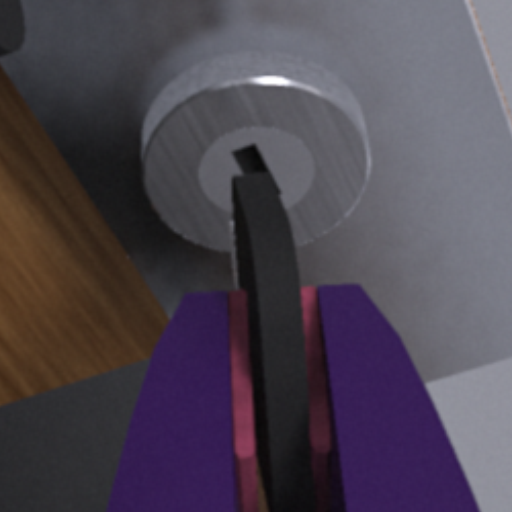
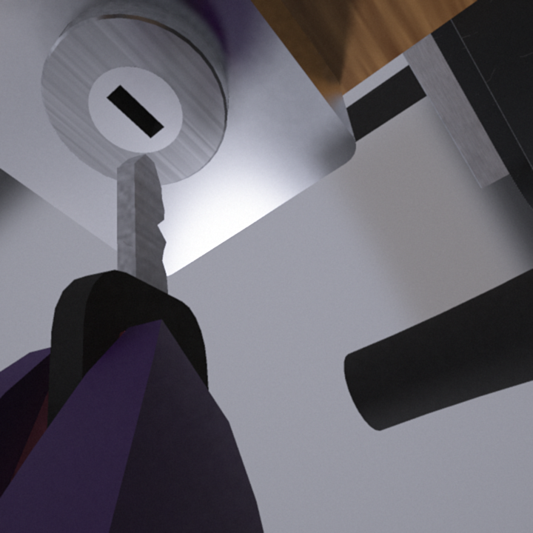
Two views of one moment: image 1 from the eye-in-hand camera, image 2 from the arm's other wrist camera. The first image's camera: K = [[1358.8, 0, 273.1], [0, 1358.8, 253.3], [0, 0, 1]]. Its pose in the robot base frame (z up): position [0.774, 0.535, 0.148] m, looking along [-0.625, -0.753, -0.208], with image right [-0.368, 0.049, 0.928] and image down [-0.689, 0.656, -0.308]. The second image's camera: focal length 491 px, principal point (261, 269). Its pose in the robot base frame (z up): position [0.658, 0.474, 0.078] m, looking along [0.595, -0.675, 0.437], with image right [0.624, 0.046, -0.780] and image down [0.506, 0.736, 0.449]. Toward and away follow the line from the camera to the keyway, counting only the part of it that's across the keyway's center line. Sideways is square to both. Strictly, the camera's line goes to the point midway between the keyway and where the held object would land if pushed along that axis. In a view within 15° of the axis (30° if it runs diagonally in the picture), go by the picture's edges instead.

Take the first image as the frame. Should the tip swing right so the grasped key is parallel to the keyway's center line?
yes

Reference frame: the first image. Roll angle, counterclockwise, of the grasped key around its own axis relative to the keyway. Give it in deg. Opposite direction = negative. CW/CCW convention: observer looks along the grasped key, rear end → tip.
-19.9

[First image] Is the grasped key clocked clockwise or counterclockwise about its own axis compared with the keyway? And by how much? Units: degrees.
19.9 degrees clockwise

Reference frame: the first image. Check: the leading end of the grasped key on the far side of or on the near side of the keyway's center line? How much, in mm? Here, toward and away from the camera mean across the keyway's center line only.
1.3 mm to the near side

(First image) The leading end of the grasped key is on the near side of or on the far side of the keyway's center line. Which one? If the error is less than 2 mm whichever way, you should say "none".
none

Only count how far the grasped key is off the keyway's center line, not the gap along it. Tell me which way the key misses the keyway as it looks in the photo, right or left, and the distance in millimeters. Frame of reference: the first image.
Left, 2.5 millimeters

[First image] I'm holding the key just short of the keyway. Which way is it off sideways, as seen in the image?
Left.

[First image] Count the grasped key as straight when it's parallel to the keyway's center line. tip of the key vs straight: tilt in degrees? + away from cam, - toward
+25.4°

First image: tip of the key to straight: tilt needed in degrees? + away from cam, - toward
-25.4°
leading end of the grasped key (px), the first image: (240, 238)
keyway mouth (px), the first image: (256, 172)
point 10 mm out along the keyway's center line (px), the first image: (261, 228)
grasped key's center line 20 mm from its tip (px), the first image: (257, 298)
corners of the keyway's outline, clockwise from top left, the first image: (230, 151), (255, 142), (282, 193), (258, 201)
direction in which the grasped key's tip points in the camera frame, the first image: [-0.11, -0.31, 0.95]
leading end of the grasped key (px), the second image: (141, 160)
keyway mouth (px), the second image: (136, 112)
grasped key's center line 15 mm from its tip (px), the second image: (144, 265)
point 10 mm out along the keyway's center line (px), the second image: (124, 147)
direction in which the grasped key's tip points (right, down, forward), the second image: [-0.10, -0.94, 0.33]
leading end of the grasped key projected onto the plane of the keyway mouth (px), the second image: (154, 114)
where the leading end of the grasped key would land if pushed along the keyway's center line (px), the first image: (235, 166)

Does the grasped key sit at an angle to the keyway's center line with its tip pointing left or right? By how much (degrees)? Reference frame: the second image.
14.7 degrees left

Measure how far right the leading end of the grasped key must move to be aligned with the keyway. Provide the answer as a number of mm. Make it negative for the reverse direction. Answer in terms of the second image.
-2.7
